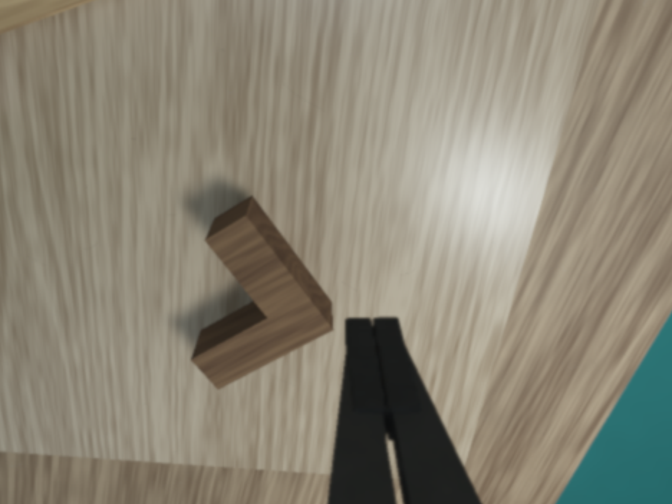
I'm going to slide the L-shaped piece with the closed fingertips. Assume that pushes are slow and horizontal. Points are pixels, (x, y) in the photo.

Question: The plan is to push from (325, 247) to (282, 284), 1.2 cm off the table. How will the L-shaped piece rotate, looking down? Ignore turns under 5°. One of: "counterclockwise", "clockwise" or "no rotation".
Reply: no rotation
